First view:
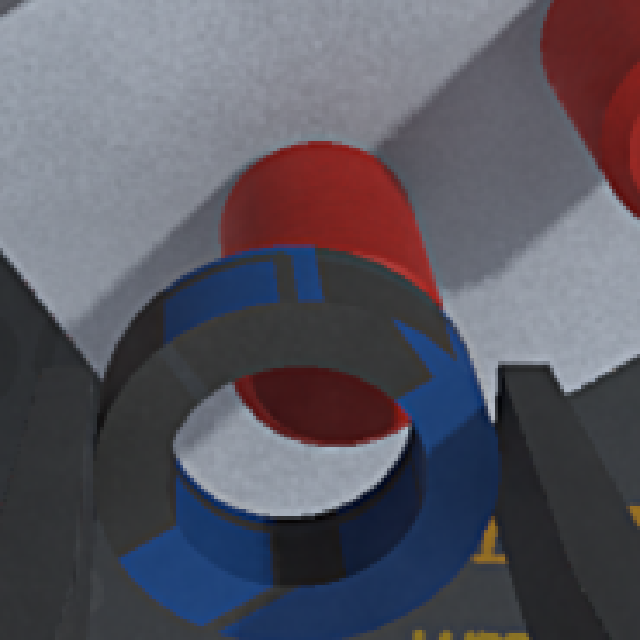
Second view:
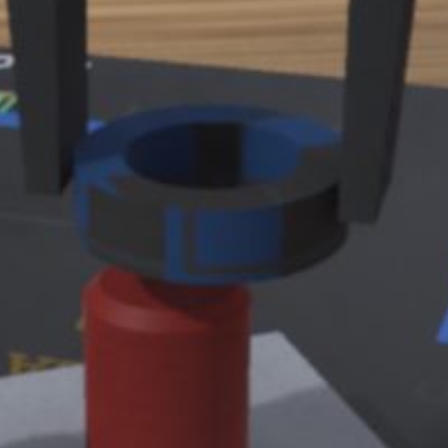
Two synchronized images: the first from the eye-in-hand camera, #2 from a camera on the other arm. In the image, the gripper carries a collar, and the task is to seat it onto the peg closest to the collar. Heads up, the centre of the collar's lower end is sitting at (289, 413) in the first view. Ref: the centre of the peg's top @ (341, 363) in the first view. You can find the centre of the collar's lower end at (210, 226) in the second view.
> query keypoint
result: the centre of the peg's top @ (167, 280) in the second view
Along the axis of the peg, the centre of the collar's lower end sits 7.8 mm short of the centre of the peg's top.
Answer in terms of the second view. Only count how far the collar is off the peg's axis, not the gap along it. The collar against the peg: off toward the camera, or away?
toward the camera
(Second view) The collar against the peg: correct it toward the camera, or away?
away
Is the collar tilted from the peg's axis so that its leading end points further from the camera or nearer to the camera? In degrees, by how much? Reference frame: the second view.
0.0 degrees
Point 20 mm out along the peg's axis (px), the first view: (366, 497)
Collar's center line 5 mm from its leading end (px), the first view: (293, 447)
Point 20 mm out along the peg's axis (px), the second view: (168, 131)
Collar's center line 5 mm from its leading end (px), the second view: (211, 189)
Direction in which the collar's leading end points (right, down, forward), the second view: [0.04, 0.89, 0.46]
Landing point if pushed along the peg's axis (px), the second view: (210, 284)
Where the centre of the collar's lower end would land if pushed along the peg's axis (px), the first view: (283, 365)
